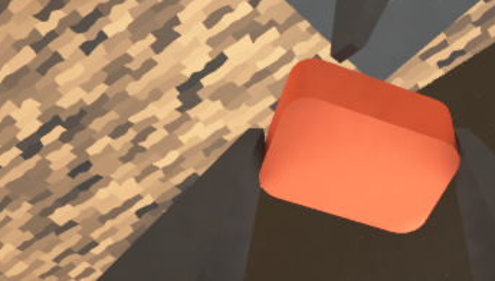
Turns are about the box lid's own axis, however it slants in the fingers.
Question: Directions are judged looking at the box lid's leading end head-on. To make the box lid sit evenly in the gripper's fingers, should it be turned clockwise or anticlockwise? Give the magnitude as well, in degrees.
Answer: Clockwise, 22°
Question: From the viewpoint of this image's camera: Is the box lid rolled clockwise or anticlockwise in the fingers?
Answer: Clockwise
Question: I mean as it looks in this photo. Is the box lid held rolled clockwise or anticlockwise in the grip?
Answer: Clockwise
